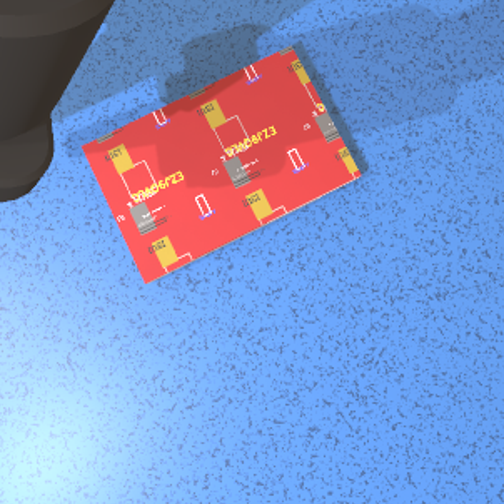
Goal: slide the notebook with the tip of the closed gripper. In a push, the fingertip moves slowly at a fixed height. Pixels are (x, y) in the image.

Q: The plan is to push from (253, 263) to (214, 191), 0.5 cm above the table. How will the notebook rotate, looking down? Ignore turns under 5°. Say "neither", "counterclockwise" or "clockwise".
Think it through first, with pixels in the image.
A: In the image, it goes mostly up.
The center of mass is at (221, 162).
The push's line passes left of the center of mass.
Pushing up, left of the center of mass, turns it clockwise.
Answer: clockwise
